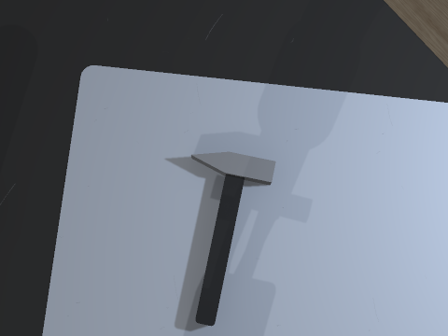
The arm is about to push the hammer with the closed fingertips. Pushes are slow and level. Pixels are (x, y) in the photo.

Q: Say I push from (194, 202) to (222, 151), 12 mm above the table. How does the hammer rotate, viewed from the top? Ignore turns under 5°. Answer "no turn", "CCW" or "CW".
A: CW
